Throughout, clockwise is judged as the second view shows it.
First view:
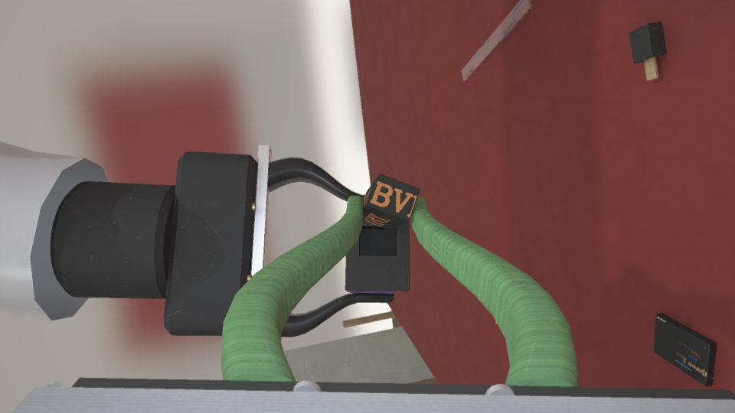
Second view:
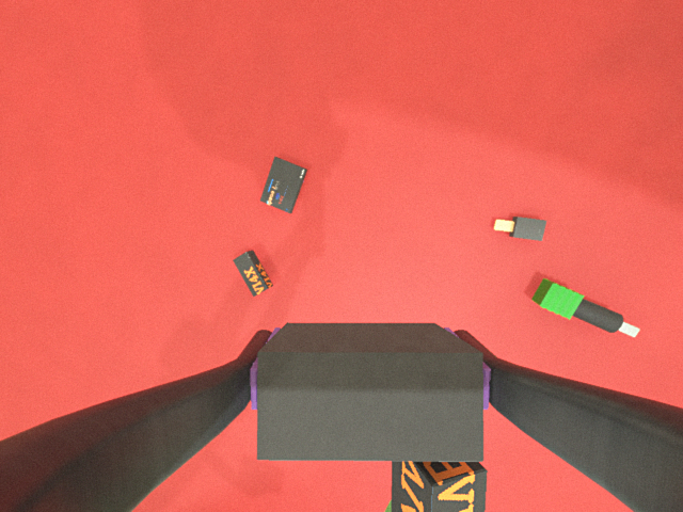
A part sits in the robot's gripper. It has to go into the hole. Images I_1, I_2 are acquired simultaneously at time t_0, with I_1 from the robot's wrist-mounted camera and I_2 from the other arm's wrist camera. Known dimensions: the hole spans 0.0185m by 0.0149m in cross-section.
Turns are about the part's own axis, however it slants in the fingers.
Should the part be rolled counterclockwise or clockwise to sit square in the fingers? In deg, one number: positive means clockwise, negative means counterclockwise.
19
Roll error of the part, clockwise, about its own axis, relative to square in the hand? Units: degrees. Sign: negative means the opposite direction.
-19
